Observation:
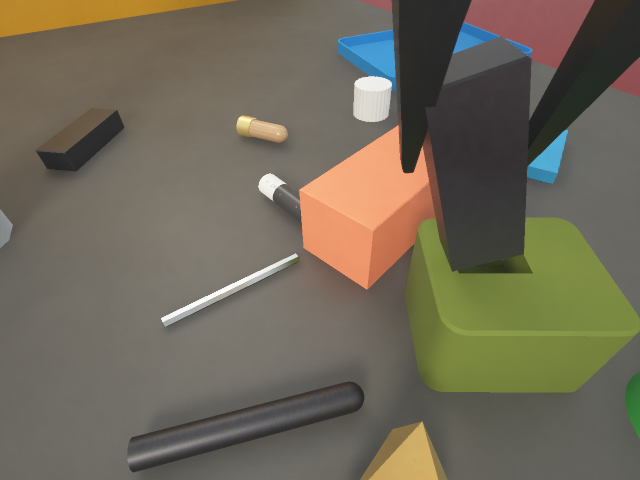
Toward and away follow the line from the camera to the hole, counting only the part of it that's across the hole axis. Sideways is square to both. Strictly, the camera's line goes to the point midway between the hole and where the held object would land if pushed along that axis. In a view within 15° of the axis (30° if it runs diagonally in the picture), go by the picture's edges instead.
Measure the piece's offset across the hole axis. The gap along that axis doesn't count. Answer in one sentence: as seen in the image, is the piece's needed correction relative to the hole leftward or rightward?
Its needed correction is rightward.
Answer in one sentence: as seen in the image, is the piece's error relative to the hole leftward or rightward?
Its error is leftward.
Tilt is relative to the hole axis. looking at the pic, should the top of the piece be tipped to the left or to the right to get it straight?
right
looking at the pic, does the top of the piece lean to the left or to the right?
left
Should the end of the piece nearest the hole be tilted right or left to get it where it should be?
left
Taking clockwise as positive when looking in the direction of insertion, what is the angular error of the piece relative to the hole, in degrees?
-3°
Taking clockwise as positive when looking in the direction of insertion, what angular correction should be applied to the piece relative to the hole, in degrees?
3°
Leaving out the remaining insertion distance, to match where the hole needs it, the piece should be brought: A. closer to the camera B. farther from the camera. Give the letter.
B
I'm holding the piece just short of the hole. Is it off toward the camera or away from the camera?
It's off toward the camera.
